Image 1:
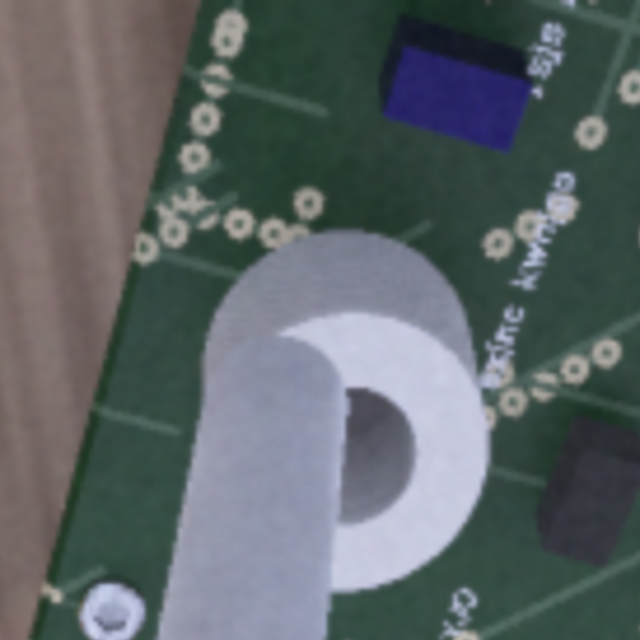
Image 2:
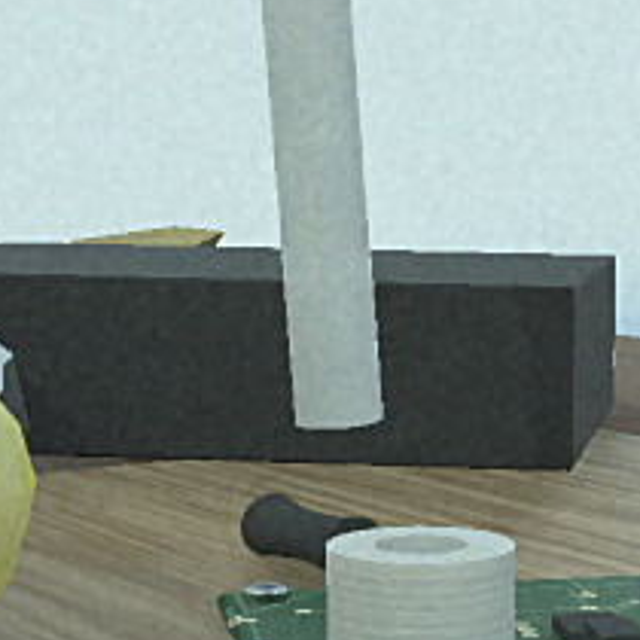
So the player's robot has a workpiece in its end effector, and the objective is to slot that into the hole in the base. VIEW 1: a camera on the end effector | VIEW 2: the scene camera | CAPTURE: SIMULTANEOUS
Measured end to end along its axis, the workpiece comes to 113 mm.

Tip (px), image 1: [275, 407]
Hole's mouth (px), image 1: [345, 457]
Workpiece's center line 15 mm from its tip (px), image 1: [260, 511]
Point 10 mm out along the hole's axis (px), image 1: [351, 522]
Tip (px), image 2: [339, 420]
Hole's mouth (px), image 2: [421, 544]
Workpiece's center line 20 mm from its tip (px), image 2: [324, 228]
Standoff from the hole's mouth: 12.1 mm
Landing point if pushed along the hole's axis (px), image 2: [340, 534]
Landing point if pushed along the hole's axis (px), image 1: [271, 332]
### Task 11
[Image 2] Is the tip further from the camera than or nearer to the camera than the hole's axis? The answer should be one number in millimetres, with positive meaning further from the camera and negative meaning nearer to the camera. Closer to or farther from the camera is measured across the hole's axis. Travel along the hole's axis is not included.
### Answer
+5.4
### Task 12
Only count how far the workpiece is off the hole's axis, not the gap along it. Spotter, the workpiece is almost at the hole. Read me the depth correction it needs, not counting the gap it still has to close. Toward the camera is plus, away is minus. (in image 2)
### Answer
+5.4 mm
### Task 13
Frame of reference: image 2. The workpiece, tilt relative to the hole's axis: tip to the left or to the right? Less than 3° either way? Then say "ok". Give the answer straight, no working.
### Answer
Right
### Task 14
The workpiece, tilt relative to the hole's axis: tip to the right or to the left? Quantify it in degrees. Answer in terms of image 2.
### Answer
4° right
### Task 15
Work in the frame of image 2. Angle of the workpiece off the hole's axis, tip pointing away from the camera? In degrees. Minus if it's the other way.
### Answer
+2
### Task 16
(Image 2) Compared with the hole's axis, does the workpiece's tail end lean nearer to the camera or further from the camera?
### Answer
Nearer
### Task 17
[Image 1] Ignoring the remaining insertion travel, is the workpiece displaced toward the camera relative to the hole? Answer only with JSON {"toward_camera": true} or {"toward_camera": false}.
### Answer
{"toward_camera": true}
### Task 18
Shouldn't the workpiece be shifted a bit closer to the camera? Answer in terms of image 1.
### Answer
No
